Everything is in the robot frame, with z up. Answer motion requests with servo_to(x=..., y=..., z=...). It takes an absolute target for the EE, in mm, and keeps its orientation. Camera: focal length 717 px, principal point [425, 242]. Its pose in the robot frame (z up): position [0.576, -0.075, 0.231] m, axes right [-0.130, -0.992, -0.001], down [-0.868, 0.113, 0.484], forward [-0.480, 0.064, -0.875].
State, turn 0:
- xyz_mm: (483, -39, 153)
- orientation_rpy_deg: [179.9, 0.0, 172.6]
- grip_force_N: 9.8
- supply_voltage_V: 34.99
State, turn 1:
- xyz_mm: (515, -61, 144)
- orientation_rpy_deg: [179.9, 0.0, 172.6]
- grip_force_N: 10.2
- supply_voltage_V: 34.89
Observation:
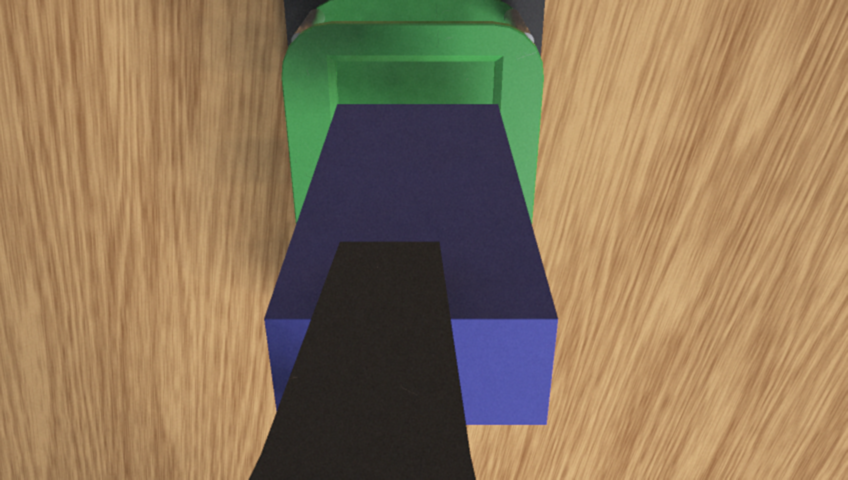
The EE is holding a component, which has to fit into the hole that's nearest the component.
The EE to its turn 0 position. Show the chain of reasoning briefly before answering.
Now at (515, -61, 144)
Move by (-32, 22, 9)
x: 515 - 32 = 483
y: -61 + 22 = -39
z: 144 + 9 = 153
Final answer: servo_to(x=483, y=-39, z=153)
